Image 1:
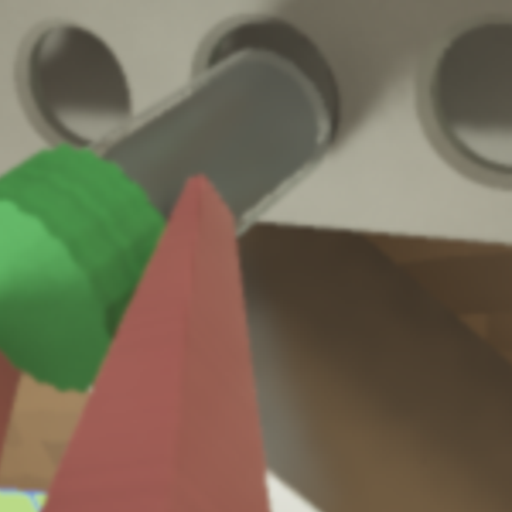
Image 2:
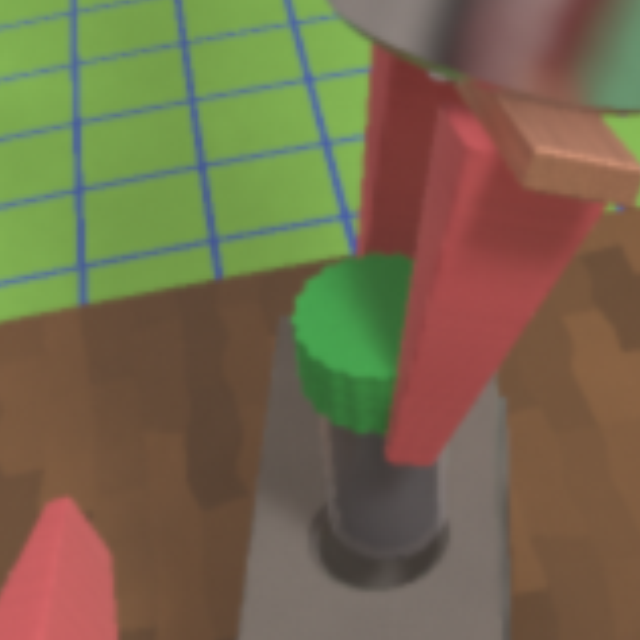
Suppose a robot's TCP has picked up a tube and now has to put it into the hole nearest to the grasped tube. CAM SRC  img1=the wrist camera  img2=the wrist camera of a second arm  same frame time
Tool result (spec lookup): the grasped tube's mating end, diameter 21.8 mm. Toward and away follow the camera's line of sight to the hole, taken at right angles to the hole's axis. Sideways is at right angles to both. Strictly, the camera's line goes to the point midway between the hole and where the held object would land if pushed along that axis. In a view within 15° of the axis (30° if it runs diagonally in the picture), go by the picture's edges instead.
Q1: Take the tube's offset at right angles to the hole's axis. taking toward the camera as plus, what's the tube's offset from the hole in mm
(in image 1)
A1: +2 mm
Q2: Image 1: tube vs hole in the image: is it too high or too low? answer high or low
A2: low
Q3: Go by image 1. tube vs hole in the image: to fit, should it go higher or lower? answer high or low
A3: high
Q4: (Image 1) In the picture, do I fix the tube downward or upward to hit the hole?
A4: Fix it upward in the picture.
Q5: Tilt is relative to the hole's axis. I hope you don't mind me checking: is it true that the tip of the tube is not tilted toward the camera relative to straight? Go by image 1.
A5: No
